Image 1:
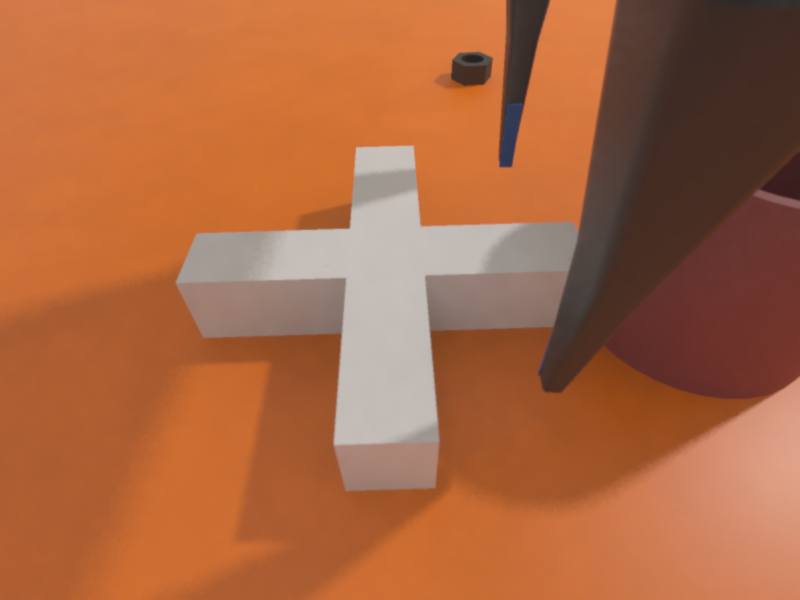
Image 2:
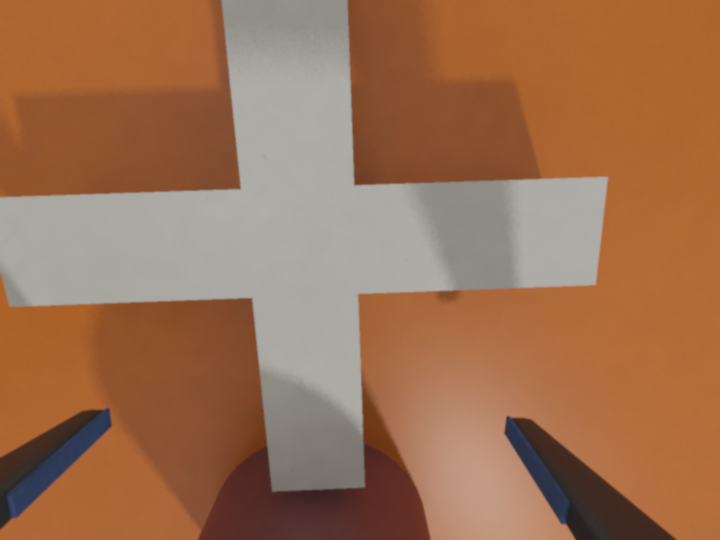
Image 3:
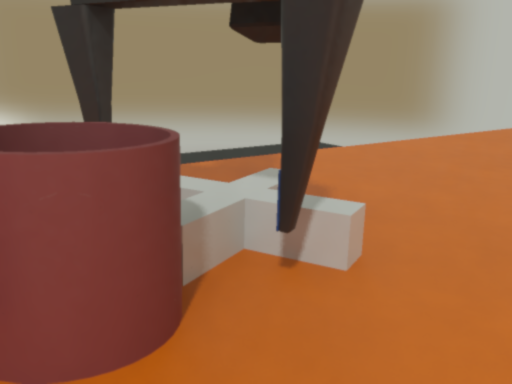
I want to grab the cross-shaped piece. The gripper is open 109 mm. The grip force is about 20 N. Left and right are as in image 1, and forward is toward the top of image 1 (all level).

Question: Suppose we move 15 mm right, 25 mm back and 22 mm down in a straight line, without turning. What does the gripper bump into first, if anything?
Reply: Nothing
